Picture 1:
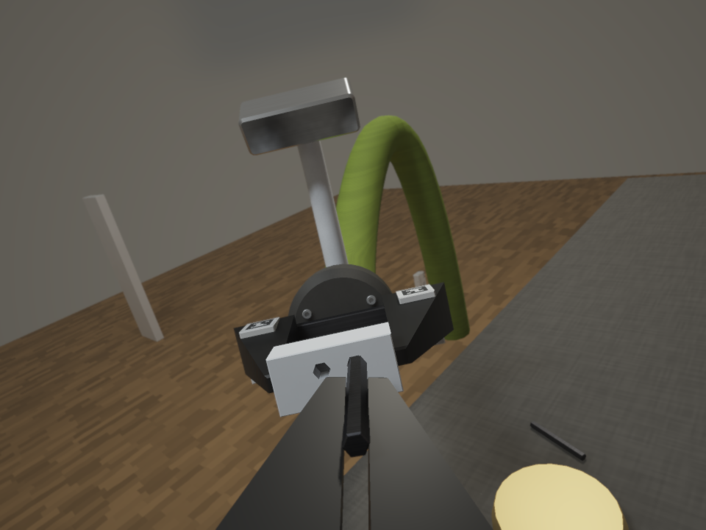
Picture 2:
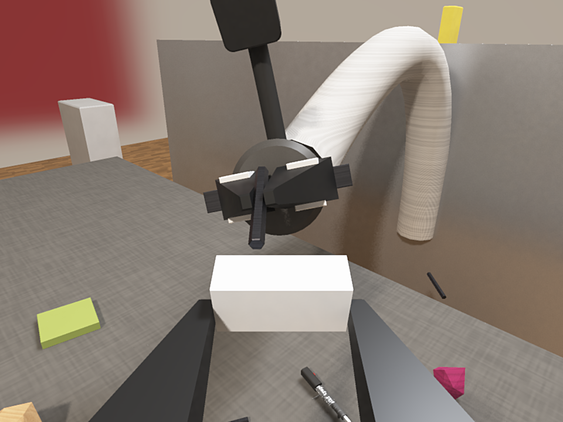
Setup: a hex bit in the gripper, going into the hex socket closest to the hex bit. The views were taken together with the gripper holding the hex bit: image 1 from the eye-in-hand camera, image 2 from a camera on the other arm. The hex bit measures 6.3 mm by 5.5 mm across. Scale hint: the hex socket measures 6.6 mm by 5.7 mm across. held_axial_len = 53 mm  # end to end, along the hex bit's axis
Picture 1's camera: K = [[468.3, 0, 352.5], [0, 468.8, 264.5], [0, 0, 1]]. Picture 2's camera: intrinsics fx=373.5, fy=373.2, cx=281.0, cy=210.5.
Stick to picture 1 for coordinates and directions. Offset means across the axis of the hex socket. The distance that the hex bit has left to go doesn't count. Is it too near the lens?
Yes
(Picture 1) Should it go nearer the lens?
No
